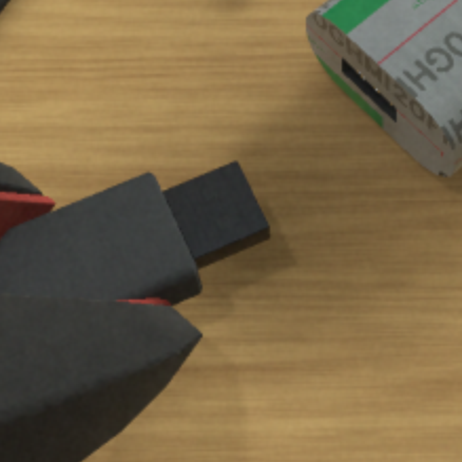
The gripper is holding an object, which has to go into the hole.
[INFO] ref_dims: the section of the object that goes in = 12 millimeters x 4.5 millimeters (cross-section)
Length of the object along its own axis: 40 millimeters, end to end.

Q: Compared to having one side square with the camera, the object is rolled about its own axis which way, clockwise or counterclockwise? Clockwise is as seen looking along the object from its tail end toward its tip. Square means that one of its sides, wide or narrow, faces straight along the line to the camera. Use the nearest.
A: Counterclockwise
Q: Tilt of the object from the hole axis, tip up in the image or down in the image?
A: Down
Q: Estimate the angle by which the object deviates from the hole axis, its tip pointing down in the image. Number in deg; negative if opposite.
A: +17
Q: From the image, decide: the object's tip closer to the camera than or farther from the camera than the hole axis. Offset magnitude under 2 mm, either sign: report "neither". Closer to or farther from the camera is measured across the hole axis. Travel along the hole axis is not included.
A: Closer
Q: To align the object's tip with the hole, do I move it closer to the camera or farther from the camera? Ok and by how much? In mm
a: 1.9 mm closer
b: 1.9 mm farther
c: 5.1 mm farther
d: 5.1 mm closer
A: c
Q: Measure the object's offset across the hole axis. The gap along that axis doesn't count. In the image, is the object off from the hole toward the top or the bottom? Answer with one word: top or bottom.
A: bottom
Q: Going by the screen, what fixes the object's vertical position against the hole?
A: Bring it higher
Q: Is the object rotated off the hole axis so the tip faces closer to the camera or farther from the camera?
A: Closer
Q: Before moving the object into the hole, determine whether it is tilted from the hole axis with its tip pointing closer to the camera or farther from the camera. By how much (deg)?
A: 4 degrees closer
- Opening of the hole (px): [368, 90]
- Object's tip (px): [254, 199]
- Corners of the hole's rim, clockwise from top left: [341, 56], [396, 108], [396, 123], [342, 72]
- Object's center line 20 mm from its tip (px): [126, 253]
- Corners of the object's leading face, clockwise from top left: [236, 159], [270, 226], [271, 238], [239, 172]
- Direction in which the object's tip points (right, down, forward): [0.90, -0.38, 0.21]
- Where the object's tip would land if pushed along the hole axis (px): [384, 91]
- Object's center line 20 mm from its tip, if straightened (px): [148, 286]
